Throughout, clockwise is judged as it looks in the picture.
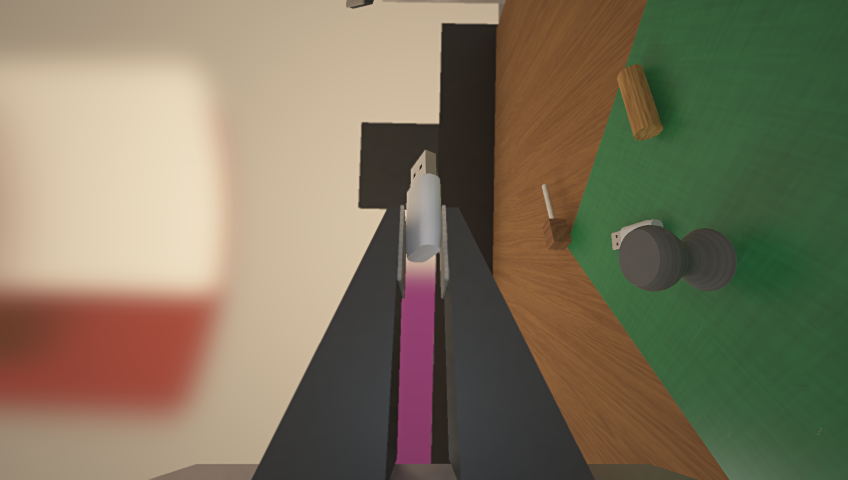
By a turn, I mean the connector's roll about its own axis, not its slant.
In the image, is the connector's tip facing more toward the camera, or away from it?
away
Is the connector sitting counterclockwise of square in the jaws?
no
